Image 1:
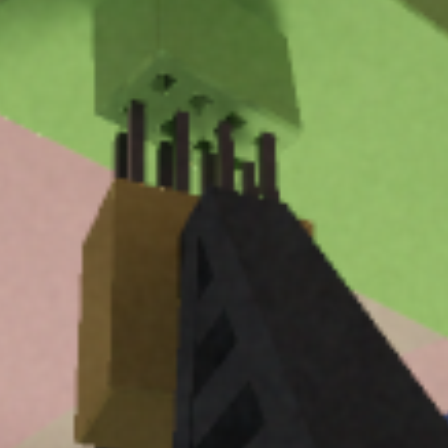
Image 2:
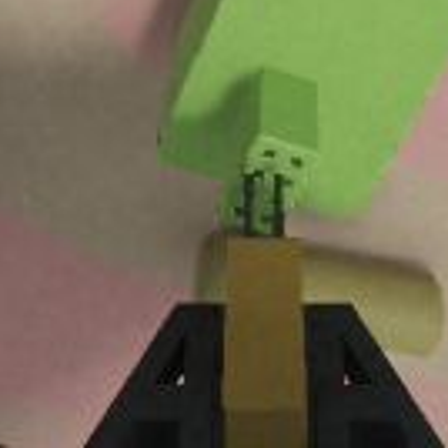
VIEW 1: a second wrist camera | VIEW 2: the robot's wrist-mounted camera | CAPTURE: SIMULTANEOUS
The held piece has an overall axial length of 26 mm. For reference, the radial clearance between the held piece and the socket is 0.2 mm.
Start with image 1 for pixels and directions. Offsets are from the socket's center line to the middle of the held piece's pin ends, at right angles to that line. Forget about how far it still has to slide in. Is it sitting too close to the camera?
Yes
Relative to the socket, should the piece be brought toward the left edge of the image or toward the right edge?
It should be brought toward the right edge.
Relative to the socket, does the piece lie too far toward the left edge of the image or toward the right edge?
It lies too far toward the left edge.
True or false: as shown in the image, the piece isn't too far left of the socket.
False
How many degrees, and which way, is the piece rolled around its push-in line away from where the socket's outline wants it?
20° counterclockwise.
